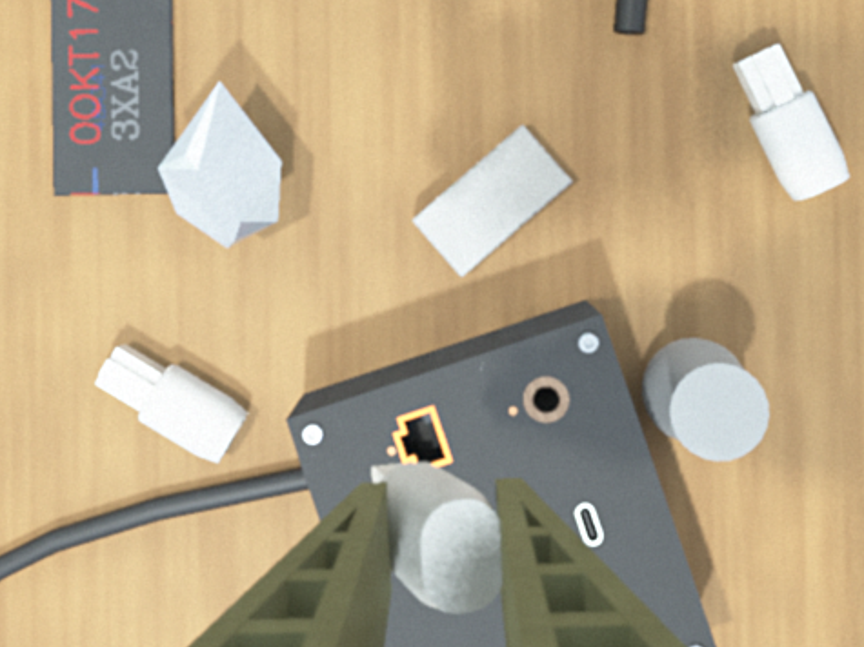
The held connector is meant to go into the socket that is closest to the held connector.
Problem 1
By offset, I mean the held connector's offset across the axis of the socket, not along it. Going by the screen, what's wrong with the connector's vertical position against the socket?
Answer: It's high
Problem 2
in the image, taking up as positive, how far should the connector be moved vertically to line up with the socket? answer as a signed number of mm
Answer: -9.4 mm
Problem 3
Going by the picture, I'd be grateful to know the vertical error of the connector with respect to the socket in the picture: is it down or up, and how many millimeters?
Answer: Up, 9.4 mm
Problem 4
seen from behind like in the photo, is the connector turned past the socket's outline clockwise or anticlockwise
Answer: clockwise
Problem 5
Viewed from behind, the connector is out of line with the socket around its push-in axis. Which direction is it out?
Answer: Clockwise
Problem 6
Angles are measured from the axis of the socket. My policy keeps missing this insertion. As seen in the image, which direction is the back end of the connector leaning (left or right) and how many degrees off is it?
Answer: Right, 18 degrees
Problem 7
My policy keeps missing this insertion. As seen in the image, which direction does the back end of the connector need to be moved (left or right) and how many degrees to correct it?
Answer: Left, 18 degrees
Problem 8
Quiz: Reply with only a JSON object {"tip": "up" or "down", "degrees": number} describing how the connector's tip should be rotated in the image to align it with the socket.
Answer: {"tip": "up", "degrees": 5}
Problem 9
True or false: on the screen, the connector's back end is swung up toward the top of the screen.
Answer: True
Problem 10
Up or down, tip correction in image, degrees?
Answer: Up 5°
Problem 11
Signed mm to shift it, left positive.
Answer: -3.8 mm
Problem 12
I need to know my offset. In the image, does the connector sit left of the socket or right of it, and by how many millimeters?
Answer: Left of it, 3.8 mm
